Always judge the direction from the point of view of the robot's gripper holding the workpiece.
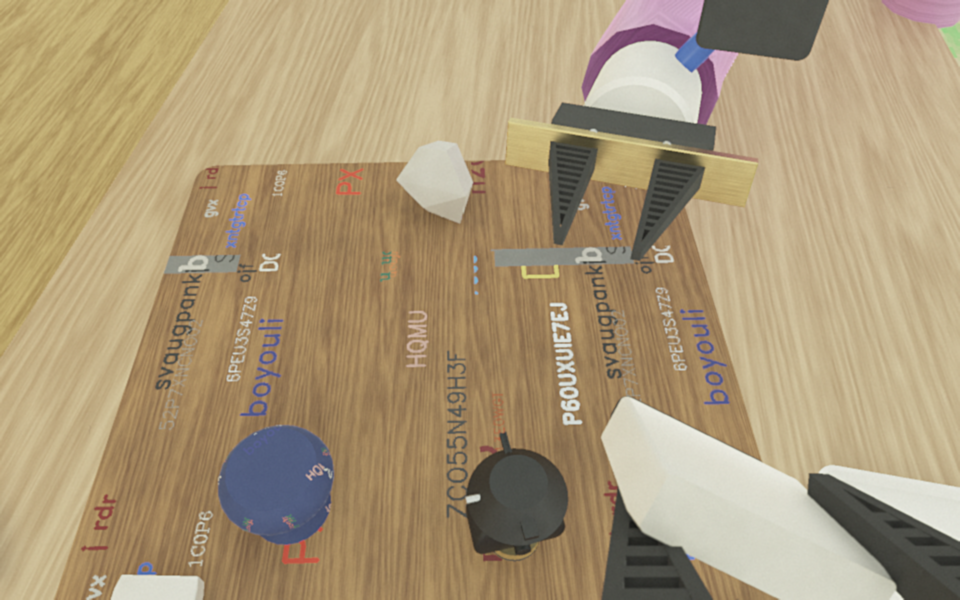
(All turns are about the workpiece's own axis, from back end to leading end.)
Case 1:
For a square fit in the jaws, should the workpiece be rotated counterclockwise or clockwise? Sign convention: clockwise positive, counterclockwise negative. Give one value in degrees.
-26
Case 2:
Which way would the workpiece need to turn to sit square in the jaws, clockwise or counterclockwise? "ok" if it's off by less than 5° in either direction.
Counterclockwise
